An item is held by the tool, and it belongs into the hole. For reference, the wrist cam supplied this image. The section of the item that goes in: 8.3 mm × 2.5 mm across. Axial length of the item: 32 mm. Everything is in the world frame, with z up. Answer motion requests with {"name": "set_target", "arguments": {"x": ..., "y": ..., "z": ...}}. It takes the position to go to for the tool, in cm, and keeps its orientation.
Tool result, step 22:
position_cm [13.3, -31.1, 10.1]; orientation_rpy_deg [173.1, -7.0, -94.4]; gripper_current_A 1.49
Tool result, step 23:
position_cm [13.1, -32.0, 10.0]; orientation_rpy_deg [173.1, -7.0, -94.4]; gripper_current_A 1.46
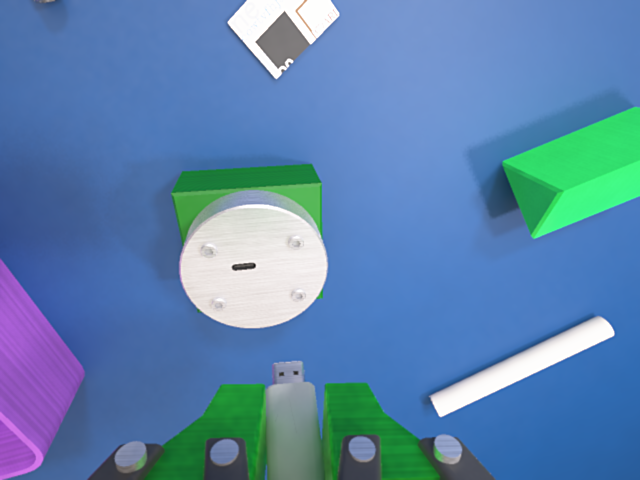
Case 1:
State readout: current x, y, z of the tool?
[13.1, -32.0, 10.0]
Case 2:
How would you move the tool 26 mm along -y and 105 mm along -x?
{"name": "set_target", "arguments": {"x": 2.6, "y": -34.6, "z": 10.0}}
